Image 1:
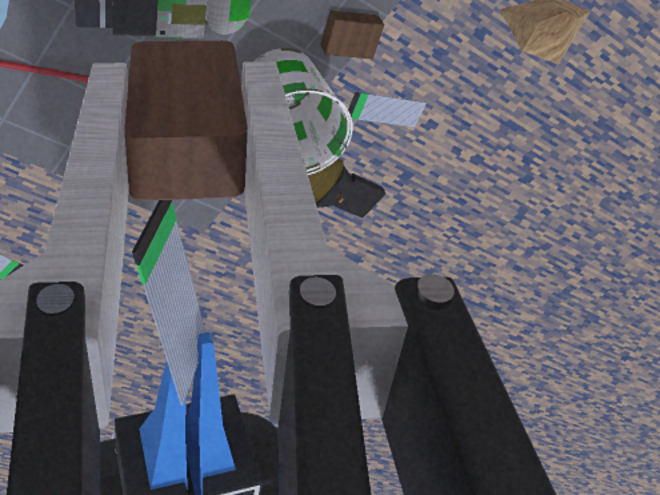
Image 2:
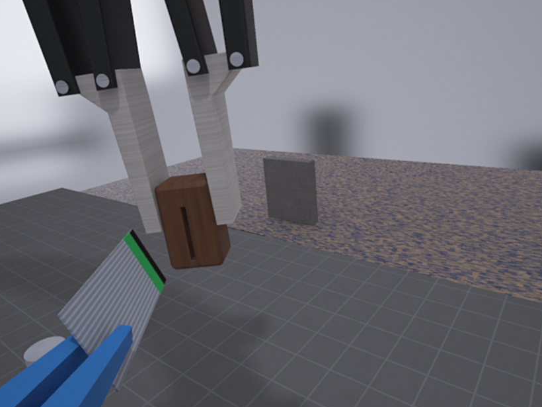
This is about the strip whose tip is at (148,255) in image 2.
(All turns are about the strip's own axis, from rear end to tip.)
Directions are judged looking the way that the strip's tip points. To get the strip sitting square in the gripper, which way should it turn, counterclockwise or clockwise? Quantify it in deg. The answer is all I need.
32 deg clockwise

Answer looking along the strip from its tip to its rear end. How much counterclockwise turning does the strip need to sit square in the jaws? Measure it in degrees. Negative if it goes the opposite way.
32

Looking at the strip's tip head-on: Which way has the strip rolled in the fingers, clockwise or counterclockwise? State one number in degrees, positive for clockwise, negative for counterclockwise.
32

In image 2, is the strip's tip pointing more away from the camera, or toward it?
away

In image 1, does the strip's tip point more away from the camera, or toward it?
toward
